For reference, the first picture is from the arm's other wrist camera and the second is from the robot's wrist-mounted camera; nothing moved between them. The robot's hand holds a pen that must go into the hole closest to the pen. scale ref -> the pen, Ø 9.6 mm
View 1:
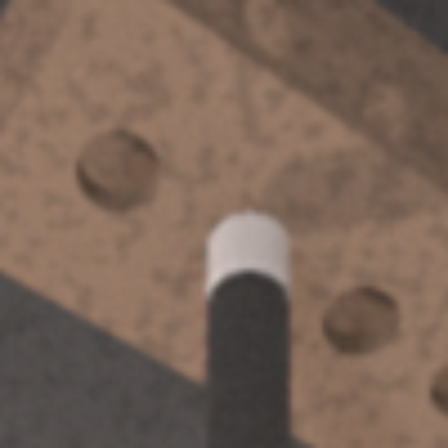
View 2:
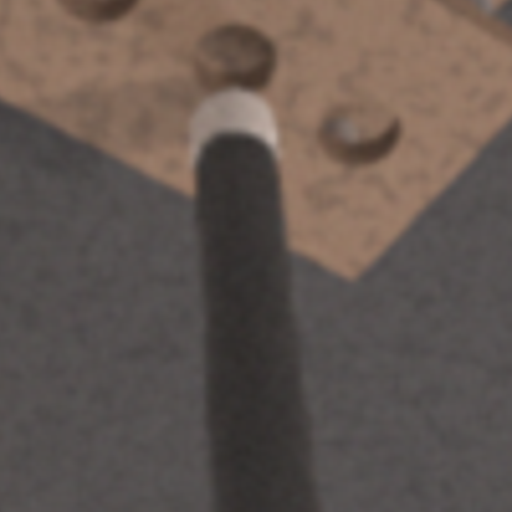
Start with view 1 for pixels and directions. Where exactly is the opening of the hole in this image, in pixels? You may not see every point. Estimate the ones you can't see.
(245, 250)
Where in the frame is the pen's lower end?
(249, 241)
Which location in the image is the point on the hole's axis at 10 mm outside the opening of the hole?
(247, 296)
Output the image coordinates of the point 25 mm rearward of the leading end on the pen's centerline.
(247, 397)
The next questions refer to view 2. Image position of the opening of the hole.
(233, 61)
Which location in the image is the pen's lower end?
(232, 124)
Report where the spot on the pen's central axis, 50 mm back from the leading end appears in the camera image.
(254, 381)
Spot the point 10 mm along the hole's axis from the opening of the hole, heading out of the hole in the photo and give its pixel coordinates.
(234, 115)
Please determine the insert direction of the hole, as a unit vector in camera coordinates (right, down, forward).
[0.01, -0.79, 0.62]
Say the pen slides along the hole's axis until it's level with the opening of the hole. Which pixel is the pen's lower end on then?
(231, 94)
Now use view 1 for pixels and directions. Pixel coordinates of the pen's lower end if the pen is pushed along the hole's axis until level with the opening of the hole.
(247, 216)
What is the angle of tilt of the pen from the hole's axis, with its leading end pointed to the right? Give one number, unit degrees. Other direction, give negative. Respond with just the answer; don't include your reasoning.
2
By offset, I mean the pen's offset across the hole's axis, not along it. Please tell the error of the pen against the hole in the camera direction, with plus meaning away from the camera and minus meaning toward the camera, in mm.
-4.5 mm
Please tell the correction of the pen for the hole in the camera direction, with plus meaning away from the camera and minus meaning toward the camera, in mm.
+4.5 mm
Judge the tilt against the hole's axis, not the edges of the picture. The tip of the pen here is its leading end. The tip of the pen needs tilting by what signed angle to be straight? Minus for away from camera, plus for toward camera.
-9°
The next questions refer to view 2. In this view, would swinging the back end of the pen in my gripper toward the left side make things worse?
No
